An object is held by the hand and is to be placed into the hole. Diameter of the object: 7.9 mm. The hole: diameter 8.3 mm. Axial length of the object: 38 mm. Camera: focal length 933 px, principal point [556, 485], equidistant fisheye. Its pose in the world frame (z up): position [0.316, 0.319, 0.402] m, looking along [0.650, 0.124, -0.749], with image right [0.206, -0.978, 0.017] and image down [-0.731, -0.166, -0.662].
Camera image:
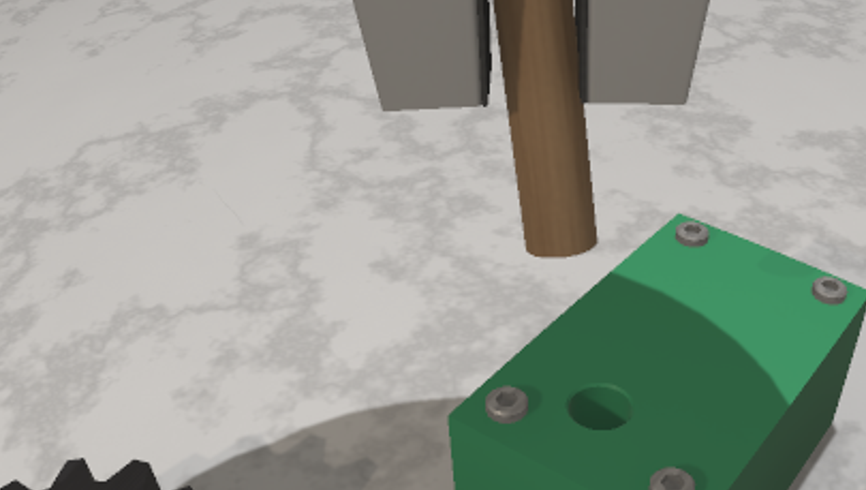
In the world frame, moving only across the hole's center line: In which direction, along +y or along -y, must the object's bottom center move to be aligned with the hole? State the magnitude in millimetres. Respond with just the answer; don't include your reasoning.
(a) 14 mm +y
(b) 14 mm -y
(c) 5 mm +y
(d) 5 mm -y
d
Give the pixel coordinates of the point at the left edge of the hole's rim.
[568, 404]
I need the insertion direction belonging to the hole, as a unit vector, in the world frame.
[0.00, 0.00, -1.00]
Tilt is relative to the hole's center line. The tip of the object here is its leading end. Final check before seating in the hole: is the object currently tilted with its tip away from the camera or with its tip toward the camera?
It is tilted with its tip 12° toward the camera.
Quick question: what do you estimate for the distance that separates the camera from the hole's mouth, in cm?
12.2 cm
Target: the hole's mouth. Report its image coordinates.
[600, 405]
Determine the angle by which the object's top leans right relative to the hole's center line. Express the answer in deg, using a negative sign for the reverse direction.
-8
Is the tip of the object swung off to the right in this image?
Yes.
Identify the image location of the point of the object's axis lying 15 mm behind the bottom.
[546, 111]
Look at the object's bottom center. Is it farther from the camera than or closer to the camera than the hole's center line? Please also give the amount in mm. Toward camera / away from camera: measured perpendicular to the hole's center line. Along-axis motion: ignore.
3 mm closer
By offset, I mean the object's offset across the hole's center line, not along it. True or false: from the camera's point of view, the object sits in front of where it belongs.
True
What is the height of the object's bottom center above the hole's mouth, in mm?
27
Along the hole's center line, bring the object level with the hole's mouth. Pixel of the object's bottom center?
[557, 420]
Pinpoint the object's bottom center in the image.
[561, 244]
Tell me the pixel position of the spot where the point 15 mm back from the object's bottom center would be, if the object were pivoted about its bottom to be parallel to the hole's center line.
[564, 121]
